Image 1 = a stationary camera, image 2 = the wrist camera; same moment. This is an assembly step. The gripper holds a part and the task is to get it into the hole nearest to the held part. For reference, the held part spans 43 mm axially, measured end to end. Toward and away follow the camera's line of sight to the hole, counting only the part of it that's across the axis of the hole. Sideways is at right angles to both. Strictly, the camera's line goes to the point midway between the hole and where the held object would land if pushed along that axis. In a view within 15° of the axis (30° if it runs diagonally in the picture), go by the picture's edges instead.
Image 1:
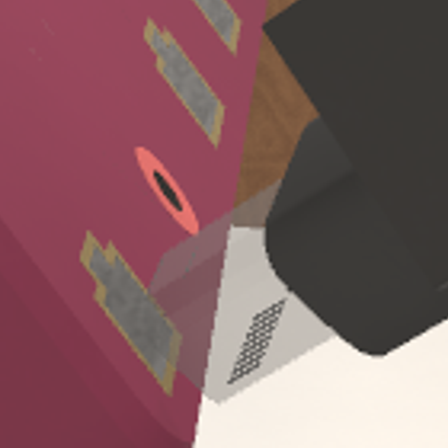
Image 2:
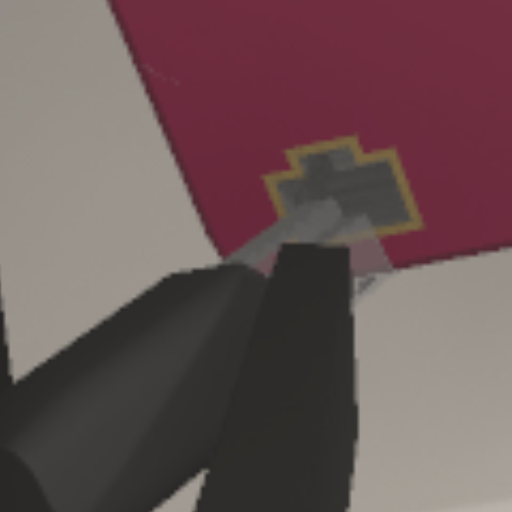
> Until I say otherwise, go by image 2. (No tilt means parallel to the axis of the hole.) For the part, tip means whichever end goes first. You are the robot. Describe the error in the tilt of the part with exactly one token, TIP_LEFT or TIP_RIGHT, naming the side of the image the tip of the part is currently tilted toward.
TIP_RIGHT
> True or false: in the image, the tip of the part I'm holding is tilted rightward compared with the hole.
True
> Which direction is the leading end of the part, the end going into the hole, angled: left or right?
right
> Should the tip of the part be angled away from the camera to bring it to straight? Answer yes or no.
yes
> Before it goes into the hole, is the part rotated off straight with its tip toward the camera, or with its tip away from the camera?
It's rotated with its tip toward the camera.
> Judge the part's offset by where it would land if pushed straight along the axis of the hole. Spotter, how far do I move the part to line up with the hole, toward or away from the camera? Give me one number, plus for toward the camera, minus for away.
+2.5 mm
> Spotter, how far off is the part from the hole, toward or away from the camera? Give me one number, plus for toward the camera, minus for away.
-2.5 mm
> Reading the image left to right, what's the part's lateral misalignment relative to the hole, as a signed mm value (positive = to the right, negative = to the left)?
+2.0 mm
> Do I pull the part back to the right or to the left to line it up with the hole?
left
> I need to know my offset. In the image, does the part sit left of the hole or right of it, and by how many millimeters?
Right of it, 2.0 mm
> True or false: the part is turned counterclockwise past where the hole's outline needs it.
True
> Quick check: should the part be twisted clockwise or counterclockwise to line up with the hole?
clockwise
